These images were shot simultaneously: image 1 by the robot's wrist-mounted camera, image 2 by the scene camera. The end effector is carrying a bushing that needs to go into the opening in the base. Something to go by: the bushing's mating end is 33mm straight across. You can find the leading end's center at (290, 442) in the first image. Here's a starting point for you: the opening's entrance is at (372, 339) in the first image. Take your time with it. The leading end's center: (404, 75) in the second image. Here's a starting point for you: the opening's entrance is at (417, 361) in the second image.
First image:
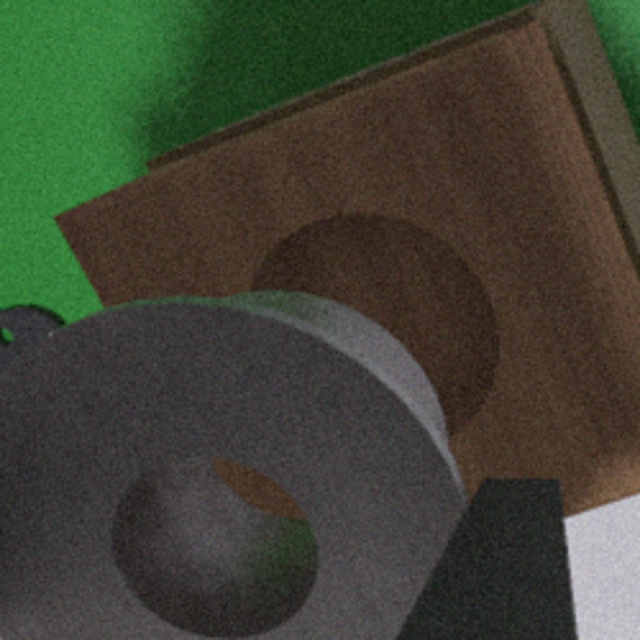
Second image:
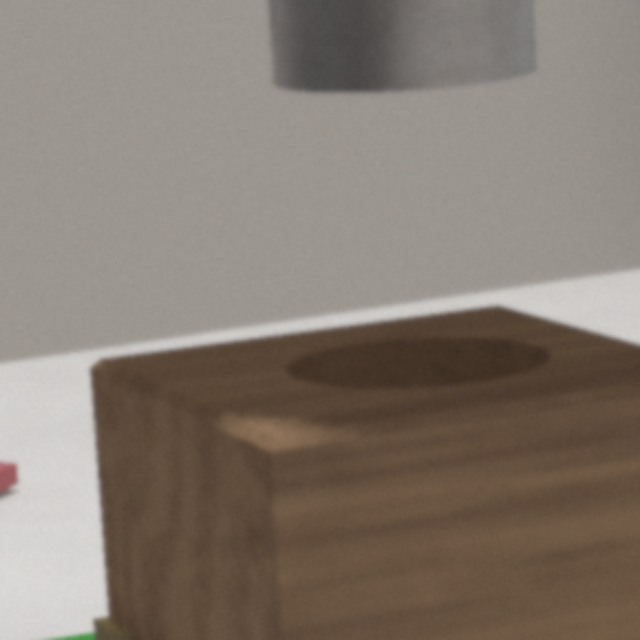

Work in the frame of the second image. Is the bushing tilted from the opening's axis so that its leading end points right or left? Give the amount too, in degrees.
0°
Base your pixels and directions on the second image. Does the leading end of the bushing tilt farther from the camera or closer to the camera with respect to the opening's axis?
farther
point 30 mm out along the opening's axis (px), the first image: (308, 422)
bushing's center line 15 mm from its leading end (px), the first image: (248, 503)
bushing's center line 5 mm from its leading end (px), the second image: (402, 35)
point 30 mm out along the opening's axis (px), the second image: (404, 128)
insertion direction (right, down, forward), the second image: [0.07, 0.98, 0.16]
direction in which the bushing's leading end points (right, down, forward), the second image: [0.07, 0.98, 0.19]
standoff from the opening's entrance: 37 mm
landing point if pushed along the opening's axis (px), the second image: (419, 361)
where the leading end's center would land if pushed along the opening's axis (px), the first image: (371, 337)
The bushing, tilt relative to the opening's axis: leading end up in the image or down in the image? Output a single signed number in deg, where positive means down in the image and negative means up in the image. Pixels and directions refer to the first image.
0
